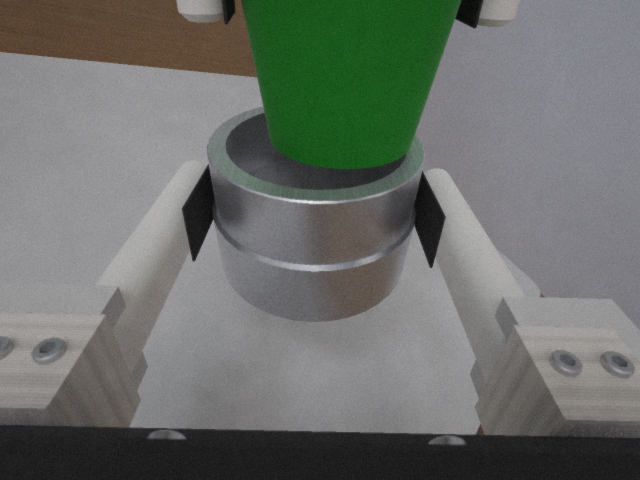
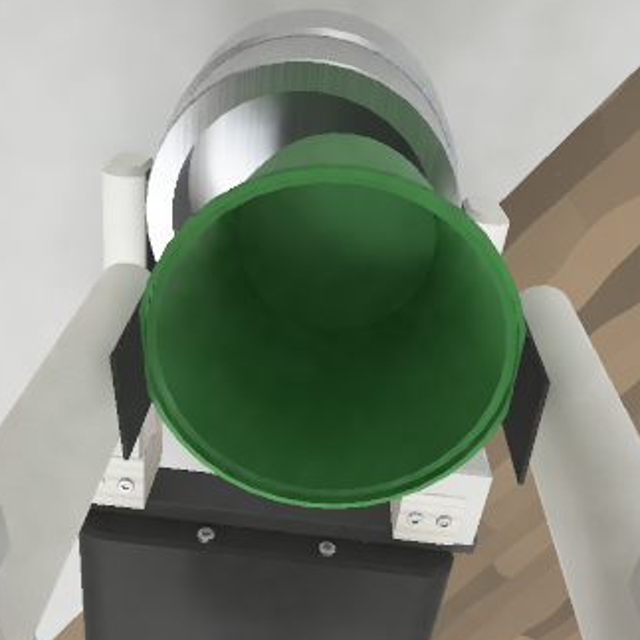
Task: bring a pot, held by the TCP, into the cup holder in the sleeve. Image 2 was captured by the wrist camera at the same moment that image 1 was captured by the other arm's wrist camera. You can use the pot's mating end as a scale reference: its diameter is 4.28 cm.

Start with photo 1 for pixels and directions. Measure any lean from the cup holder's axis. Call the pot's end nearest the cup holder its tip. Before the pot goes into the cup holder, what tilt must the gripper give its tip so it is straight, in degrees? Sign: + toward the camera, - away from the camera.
-1.9°

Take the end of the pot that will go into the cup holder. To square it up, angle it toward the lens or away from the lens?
Away from the lens
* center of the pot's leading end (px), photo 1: [340, 135]
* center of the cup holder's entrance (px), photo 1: [316, 140]
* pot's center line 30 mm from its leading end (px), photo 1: [347, 23]
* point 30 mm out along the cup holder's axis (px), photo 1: [319, 32]
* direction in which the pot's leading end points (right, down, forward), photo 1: [-0.03, 0.78, 0.62]
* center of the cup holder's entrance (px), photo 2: [302, 230]
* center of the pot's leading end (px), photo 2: [336, 240]
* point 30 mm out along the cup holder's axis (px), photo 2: [293, 298]
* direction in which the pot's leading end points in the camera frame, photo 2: [0.05, -0.58, 0.81]
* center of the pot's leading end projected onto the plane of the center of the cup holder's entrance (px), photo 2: [336, 236]
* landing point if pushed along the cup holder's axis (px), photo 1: [339, 141]

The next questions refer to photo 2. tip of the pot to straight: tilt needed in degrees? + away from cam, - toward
-1.9°

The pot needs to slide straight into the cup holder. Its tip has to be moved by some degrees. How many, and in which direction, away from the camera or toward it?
1.9 degrees, toward the camera.
